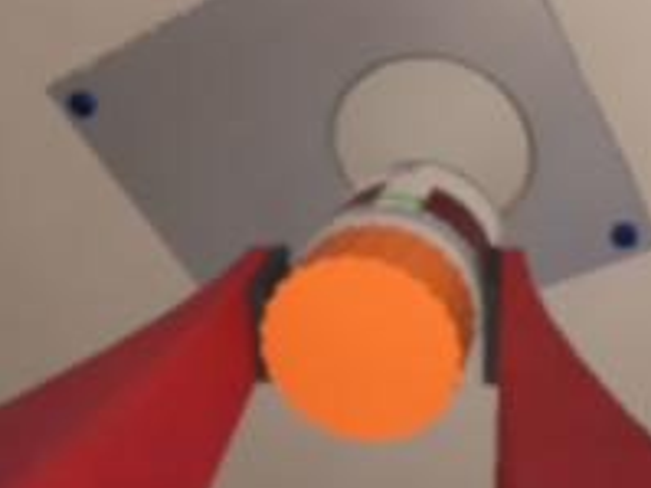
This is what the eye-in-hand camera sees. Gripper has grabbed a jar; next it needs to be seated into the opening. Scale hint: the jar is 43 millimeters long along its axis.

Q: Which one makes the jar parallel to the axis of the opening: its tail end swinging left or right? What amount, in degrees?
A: Right, 5°

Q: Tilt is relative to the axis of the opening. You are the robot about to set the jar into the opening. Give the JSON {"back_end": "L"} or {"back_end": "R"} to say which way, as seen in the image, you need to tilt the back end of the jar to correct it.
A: {"back_end": "R"}

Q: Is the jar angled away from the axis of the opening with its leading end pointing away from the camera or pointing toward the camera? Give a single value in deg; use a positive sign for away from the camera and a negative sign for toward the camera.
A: 10

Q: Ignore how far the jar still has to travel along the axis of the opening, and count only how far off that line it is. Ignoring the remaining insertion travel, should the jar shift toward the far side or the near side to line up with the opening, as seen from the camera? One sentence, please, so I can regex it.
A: It should shift toward the near side.

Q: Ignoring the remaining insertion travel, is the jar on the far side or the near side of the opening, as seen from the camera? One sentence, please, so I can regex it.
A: It is on the far side.

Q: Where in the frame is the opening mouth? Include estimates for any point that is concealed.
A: (429, 155)

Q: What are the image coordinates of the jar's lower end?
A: (425, 236)

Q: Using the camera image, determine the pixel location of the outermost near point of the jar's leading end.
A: (447, 173)

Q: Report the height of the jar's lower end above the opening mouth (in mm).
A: 14.4 mm

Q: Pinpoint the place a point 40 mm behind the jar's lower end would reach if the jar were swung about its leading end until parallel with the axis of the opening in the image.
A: (376, 391)

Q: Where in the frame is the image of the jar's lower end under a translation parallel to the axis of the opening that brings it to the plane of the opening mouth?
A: (437, 194)

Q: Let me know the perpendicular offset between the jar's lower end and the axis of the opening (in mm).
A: 8.1 mm
